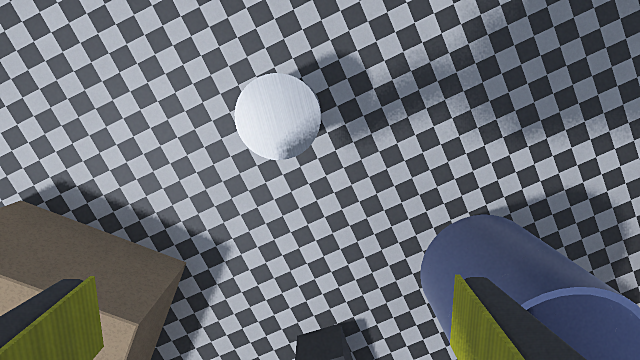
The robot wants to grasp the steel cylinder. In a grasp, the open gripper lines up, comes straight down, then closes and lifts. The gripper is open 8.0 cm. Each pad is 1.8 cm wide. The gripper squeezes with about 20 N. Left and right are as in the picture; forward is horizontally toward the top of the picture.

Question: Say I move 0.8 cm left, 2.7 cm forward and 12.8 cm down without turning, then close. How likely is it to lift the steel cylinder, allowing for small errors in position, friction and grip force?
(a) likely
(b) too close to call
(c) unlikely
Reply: a

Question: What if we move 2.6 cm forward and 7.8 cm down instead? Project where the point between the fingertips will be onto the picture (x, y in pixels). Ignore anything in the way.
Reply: (294, 148)

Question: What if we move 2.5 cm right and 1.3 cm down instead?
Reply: (377, 284)

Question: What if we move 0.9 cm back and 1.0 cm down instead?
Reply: (280, 323)

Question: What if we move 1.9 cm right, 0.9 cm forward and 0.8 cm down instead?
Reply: (358, 258)

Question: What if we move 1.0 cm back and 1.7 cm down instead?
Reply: (283, 311)
